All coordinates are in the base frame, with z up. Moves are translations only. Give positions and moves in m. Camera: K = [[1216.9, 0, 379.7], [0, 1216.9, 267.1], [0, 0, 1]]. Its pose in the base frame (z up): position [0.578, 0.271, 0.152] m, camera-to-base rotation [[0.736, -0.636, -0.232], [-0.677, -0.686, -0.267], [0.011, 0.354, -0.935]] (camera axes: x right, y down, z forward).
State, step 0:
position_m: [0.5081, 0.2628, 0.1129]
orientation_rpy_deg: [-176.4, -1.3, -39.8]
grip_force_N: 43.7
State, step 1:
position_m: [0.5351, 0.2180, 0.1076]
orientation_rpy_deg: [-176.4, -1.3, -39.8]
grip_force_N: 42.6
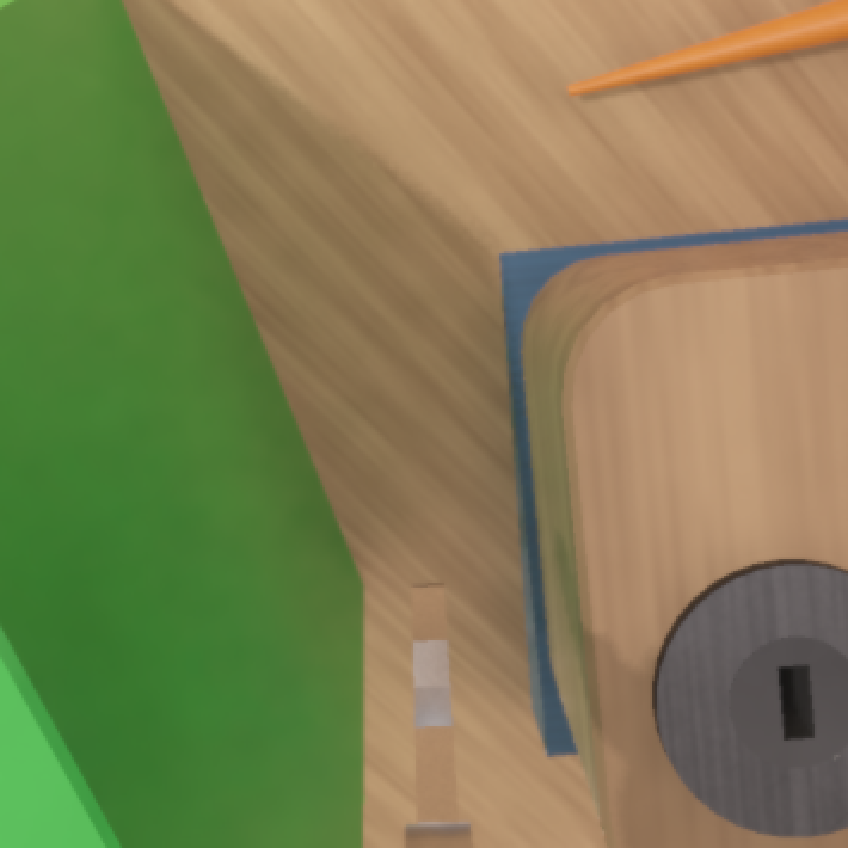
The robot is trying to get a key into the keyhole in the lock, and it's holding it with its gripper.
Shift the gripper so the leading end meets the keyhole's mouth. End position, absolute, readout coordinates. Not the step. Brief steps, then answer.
Now at [0.5351, 0.2180, 0.1076]
Move by [0.0150, -0.0375, -0.0062]
x: 0.5351 + 0.0150 = 0.5501
y: 0.2180 - 0.0375 = 0.1805
z: 0.1076 - 0.0062 = 0.1014
So: [0.5501, 0.1805, 0.1014]
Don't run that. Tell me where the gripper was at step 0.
[0.5081, 0.2628, 0.1129]
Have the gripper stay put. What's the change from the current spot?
[0.0000, 0.0000, 0.0000]
